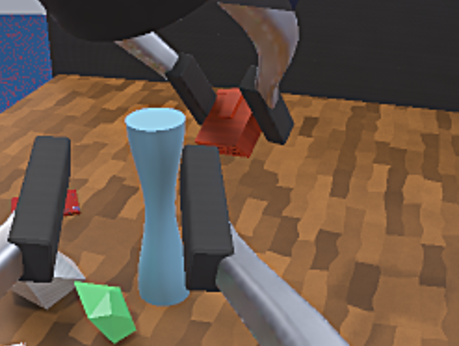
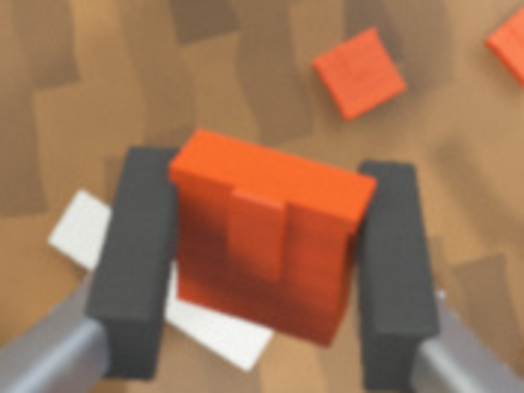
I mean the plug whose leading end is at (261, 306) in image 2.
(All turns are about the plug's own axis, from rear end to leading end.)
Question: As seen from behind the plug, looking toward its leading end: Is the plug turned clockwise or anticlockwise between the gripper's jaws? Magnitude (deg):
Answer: Clockwise, 19°
